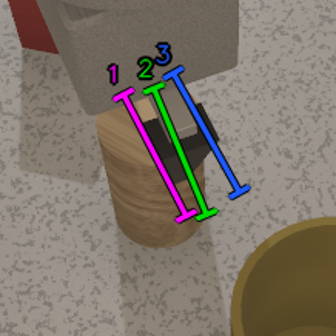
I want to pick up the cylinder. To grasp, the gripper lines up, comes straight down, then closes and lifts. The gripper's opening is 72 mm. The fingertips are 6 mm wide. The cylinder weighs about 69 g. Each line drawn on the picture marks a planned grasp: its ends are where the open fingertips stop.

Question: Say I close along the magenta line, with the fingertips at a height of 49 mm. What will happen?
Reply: It's held firmly, and lifts cleanly.
